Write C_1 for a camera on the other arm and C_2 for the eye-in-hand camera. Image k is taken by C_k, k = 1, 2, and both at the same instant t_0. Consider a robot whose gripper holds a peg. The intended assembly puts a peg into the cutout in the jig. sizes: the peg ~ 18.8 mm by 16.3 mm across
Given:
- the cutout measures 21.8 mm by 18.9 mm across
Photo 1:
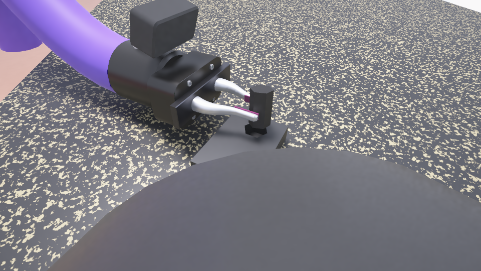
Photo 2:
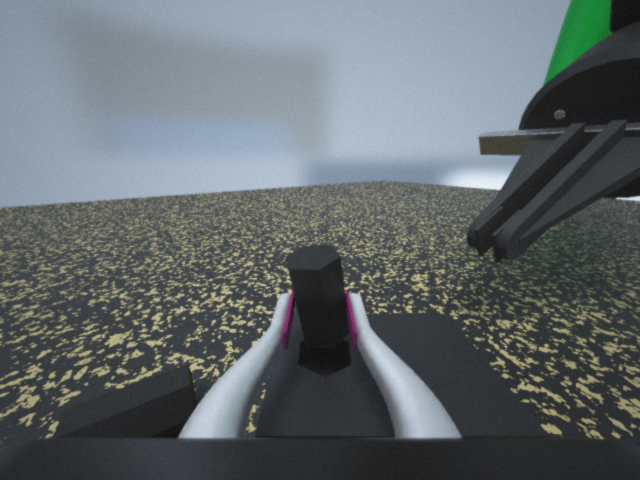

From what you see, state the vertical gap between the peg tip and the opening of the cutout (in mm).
7.6
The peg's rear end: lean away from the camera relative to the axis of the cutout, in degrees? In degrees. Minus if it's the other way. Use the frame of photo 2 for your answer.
-4.9
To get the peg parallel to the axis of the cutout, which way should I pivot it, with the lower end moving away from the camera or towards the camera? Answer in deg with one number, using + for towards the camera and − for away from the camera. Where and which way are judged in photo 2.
4.9
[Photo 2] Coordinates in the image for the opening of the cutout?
(324, 352)
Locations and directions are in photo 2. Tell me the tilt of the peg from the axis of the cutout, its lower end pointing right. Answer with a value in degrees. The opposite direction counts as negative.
8.1
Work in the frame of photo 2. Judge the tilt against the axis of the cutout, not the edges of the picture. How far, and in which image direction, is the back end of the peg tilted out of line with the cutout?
8.1° to the left
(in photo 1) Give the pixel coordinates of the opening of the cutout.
(255, 129)
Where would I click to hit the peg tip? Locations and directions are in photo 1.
(259, 123)
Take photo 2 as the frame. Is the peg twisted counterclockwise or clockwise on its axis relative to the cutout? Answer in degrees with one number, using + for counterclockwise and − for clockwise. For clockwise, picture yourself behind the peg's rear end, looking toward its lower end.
14.6
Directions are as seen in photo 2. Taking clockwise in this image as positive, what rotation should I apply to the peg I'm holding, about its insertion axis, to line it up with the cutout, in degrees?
+14.6°
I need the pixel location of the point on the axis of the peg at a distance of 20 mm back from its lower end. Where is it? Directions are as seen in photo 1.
(260, 102)
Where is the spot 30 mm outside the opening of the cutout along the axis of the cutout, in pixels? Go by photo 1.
(258, 100)
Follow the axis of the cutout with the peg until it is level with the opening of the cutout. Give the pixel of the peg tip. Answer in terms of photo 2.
(324, 346)
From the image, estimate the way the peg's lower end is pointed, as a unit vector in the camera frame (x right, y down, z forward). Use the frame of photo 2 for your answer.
[0.14, 0.91, 0.39]
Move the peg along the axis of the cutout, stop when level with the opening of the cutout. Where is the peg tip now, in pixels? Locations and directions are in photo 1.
(258, 130)
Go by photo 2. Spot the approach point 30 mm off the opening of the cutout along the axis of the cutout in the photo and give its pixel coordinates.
(325, 280)
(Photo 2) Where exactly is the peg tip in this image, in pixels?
(325, 330)
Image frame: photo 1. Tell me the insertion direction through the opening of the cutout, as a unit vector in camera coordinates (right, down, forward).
[-0.03, 0.75, 0.66]
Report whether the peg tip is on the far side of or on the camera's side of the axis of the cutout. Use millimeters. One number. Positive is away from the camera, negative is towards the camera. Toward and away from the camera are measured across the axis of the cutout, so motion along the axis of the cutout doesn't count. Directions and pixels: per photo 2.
2.8
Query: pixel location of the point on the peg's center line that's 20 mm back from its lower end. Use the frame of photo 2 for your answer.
(317, 285)
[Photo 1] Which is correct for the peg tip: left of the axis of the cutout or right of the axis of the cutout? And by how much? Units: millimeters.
2.6 mm right
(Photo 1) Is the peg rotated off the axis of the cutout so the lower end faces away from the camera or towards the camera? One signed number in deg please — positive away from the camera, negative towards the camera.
-9.3
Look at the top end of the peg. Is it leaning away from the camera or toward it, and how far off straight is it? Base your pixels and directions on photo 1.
Away from the camera, 9.3 degrees
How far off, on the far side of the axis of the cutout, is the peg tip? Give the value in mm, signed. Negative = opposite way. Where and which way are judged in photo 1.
-1.1
